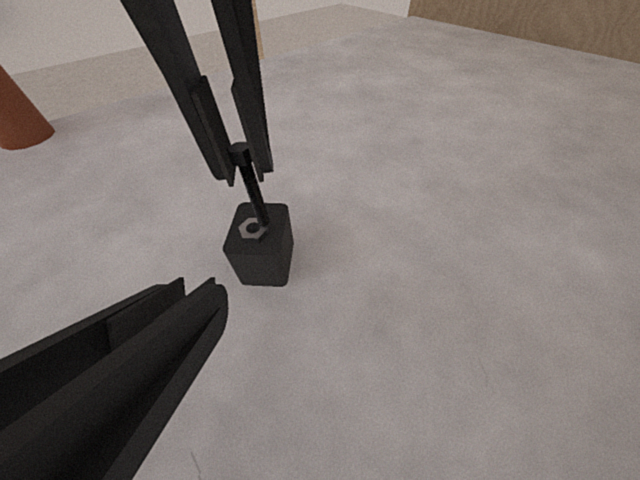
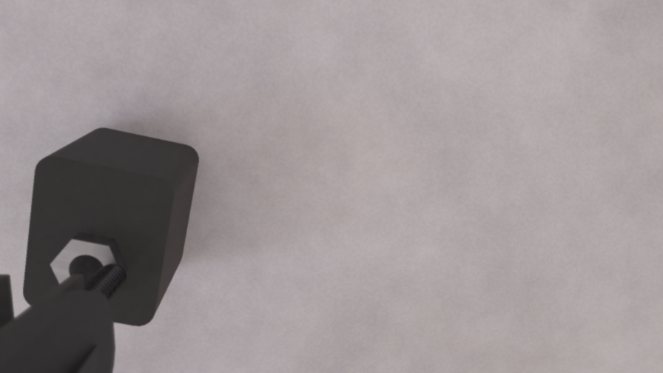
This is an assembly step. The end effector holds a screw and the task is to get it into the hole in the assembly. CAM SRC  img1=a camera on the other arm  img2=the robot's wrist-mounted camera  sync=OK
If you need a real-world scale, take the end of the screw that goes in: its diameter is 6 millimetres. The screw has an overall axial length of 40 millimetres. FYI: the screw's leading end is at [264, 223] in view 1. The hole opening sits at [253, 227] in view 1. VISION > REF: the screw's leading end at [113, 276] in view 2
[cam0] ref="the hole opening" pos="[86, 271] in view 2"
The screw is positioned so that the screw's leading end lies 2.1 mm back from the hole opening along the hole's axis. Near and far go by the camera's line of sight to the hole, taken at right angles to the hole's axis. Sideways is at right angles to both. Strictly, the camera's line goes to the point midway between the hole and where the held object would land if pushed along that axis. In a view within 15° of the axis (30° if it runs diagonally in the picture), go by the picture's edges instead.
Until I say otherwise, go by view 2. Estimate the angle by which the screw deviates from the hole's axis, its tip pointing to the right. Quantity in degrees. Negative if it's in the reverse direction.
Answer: 3

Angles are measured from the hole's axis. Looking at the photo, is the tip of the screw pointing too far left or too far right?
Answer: It's pointing too far right.

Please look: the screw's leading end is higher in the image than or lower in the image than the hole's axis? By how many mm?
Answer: 0.4 mm lower

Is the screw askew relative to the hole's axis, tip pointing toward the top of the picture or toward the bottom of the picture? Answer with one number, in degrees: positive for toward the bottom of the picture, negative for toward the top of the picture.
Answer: 6

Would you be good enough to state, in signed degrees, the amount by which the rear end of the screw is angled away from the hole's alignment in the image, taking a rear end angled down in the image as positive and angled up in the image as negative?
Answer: -6°
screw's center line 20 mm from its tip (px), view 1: [253, 190]
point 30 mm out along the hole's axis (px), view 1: [236, 180]
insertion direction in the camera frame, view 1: [0.01, 0.61, 0.79]
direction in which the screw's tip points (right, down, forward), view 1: [0.08, 0.67, 0.73]
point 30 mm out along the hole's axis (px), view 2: [23, 346]
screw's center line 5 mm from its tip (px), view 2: [104, 284]
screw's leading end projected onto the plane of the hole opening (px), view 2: [116, 272]
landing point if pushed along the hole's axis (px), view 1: [265, 226]
